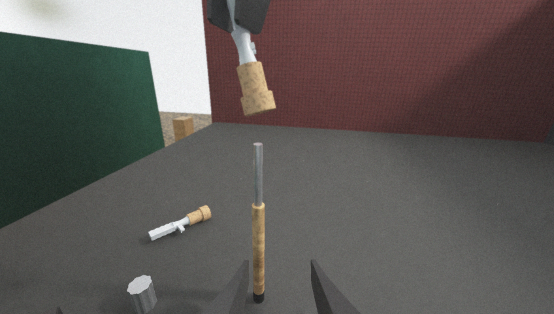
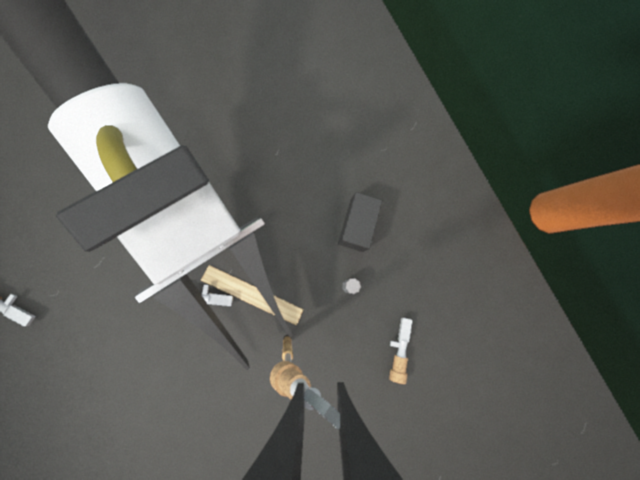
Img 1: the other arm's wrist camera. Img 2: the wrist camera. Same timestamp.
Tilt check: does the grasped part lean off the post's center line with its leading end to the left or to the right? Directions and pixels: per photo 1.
right
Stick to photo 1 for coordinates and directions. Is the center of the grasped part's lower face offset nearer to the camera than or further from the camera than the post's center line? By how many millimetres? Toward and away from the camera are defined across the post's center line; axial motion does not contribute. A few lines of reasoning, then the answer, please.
Photo 1: leading end at [260, 112], post at [257, 144]
Photo 2: leading end at [283, 375], post at [288, 369]
Let g be the gap along the axis, d the offset away from photo 1's camera, and s the offset to the right in photo 1
s ≈ 1.4 mm
In photo 1 it looks 16.3 mm out along the axis: 0.95 g + 0.31 d = 16.3
In photo 2 it looks 3.1 mm out along the axis: 0.23 g + 0.78 d + 0.58 s = 3.1
Solving: g = 17.9 mm, d = -2.4 mm
=> nearer, 2.4 mm
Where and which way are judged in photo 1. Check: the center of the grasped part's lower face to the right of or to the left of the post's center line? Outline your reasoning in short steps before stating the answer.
Leading end at [260, 112], post at [257, 144]
Gap along the axis ≈ 17.9 mm
Pushed straight on, it lands at [260, 145]
Its miss has a component of 2.6 px to the right
Scale that way ≈ 1.81 px/mm
Offset = 2.6 / 1.81 = 1.4 mm
=> right
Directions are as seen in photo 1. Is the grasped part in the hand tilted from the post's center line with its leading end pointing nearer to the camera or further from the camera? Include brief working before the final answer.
If it were straight, the grasped part would be seen about 80° from end-on
It's seen about 94° from end-on
Its back end leans 94 - 80 = 14° further from the camera, so its leading end points nearer to the camera
=> nearer
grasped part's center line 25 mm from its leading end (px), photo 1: [248, 62]
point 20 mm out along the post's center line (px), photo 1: [257, 107]
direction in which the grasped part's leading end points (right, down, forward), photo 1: [0.23, 0.96, 0.15]
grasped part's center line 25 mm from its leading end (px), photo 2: [300, 389]
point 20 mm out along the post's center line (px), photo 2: [288, 378]
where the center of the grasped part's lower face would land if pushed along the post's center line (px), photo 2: [284, 368]
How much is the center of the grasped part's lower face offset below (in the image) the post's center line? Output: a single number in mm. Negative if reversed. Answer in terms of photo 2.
-0.9
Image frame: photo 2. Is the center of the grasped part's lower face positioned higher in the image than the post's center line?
yes
